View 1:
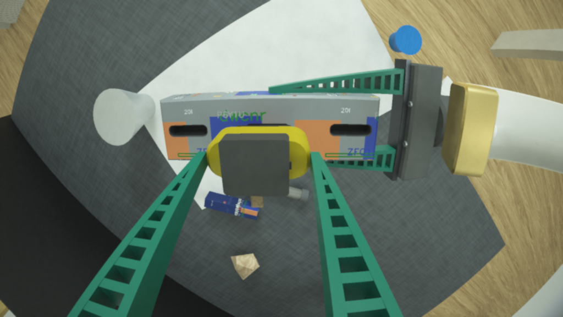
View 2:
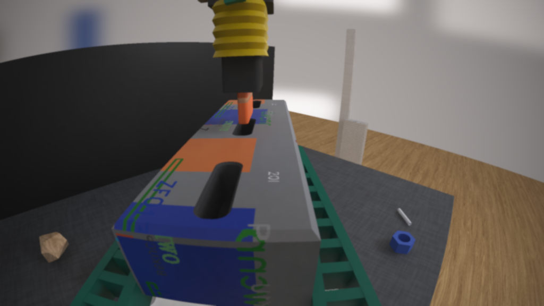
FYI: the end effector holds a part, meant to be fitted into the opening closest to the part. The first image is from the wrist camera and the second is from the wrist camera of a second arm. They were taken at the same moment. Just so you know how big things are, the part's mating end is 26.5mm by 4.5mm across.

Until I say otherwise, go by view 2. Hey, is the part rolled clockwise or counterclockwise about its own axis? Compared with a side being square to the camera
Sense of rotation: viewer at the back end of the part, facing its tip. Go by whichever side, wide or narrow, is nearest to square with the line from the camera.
clockwise
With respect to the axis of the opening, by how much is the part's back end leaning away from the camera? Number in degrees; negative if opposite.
0
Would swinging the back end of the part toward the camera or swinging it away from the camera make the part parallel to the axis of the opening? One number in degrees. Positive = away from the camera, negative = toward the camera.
0
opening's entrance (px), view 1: (267, 129)
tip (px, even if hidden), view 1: (265, 130)
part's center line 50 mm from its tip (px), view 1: (257, 159)
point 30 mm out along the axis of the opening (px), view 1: (263, 144)
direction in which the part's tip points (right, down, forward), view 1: [0.02, -0.35, 0.93]
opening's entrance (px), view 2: (245, 126)
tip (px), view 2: (246, 117)
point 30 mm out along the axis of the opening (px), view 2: (243, 64)
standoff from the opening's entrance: 4 mm
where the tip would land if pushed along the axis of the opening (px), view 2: (246, 125)
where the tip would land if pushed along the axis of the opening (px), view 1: (266, 128)
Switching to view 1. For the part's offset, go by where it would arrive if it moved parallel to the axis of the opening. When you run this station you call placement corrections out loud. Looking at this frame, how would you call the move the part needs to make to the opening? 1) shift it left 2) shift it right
2
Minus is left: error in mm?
-1 mm
